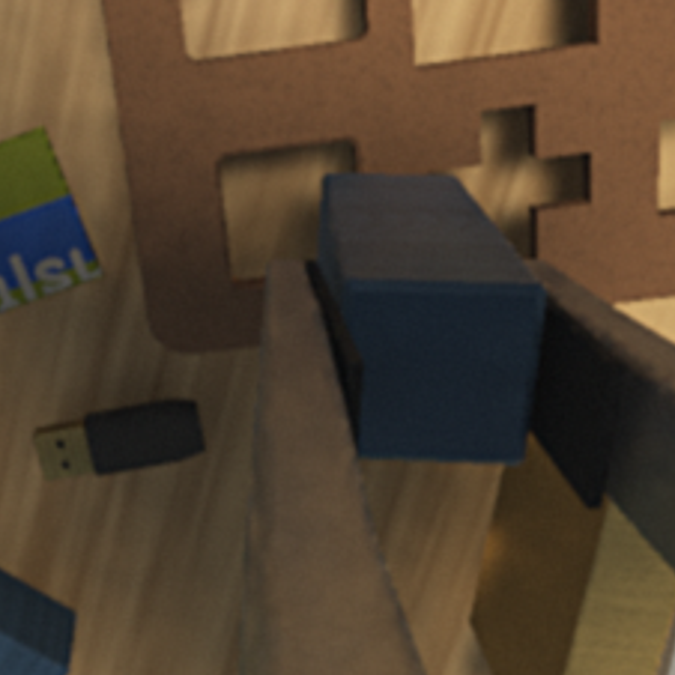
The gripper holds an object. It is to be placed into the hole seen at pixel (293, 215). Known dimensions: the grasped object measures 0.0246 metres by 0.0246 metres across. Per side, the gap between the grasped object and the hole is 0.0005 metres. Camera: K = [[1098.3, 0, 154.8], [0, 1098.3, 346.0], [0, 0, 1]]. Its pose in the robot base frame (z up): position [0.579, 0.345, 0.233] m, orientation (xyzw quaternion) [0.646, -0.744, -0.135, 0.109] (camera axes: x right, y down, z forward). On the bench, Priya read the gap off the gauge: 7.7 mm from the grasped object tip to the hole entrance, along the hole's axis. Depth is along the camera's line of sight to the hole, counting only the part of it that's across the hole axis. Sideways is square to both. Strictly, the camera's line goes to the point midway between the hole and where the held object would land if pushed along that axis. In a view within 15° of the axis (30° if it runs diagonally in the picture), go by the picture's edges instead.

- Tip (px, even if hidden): (385,238)
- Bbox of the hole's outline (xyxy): [219, 140, 364, 287]
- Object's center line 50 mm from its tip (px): (418,326)
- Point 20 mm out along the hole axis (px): (305,242)
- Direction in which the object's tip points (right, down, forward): [0.10, -0.34, 0.93]
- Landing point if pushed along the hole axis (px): (377,228)
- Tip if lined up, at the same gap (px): (297,225)
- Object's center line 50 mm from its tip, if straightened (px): (450,326)
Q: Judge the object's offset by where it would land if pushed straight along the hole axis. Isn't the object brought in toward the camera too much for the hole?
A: No
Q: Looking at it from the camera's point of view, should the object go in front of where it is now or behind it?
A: front
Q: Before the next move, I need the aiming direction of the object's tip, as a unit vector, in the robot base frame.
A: [-0.01, -0.09, -1.00]
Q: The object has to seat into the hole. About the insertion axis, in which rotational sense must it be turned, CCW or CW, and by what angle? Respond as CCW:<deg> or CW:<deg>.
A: CCW:8
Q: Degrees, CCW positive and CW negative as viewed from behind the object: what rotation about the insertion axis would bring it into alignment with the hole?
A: 8°
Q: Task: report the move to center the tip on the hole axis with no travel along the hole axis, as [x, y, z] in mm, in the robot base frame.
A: [4.8, 15.7, 0.0]
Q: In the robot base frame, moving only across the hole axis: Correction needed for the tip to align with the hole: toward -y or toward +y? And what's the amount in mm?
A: +y, 16 mm
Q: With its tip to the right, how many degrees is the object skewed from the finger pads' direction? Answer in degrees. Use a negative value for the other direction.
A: 5
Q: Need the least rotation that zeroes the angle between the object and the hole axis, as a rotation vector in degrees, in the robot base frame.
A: [5, -1, 0]
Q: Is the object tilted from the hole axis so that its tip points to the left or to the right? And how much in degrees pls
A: Right, 4°
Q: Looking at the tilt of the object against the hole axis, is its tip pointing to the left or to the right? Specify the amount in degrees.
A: Right, 4°
